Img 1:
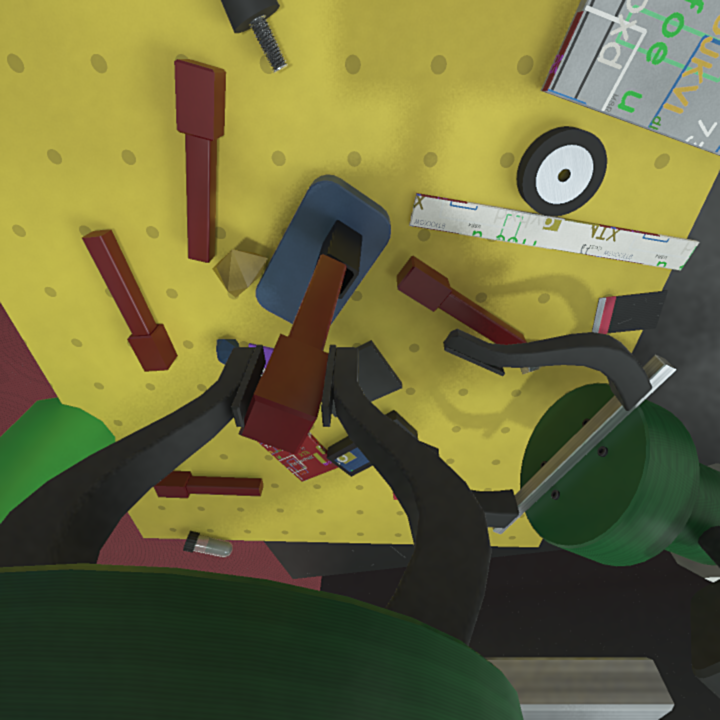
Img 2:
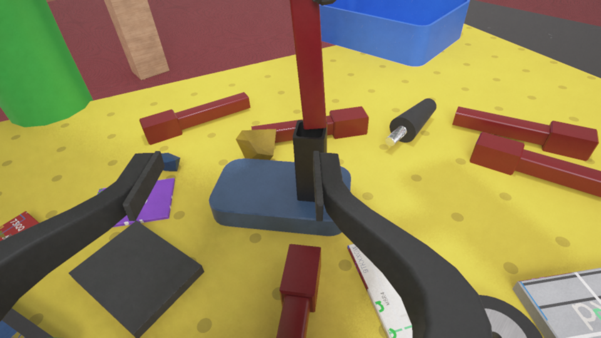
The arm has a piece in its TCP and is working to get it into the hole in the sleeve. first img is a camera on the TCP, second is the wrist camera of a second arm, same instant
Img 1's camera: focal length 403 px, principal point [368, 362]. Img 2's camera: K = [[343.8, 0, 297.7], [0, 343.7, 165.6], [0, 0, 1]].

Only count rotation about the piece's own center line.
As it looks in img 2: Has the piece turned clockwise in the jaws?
Yes

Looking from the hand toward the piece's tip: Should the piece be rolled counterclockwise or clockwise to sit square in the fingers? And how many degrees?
Counterclockwise, 25°
